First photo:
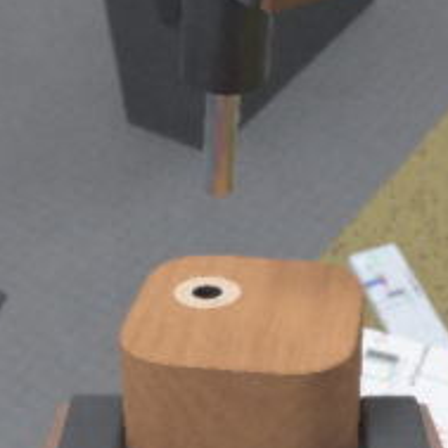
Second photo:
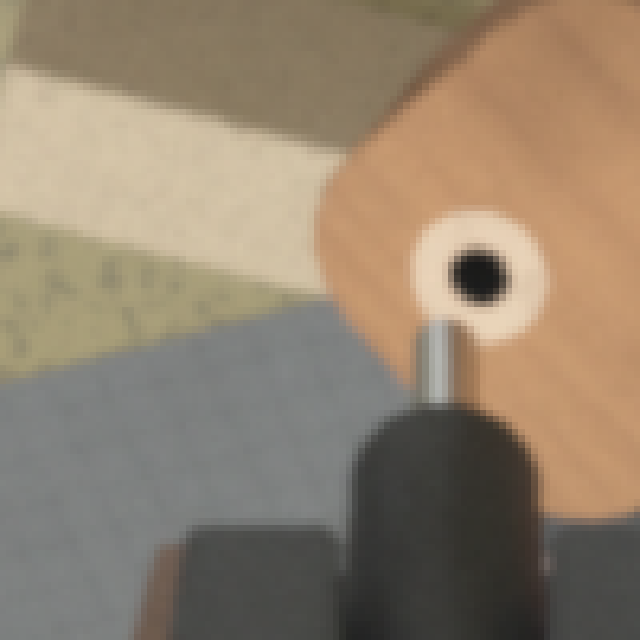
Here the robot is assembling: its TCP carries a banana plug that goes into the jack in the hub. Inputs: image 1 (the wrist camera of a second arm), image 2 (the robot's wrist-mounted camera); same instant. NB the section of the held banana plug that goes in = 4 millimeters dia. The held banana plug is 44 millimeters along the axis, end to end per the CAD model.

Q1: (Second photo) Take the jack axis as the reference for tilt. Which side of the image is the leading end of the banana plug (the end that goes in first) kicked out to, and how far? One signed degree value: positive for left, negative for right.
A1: 13°

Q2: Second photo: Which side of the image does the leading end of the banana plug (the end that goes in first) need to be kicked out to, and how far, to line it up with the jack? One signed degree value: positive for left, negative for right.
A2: -13°

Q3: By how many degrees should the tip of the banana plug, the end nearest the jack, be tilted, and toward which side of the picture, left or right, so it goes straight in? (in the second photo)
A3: 13° to the right

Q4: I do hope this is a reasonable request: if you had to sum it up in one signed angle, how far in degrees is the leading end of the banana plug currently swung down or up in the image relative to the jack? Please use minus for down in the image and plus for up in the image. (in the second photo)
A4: +5°

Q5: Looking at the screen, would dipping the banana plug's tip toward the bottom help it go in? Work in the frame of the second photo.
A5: Yes

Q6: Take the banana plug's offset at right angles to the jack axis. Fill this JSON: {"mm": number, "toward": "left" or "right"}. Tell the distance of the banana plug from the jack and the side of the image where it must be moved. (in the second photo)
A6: {"mm": 1, "toward": "left"}

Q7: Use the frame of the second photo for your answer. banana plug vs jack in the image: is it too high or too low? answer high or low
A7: high

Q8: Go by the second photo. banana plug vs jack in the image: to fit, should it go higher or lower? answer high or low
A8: low
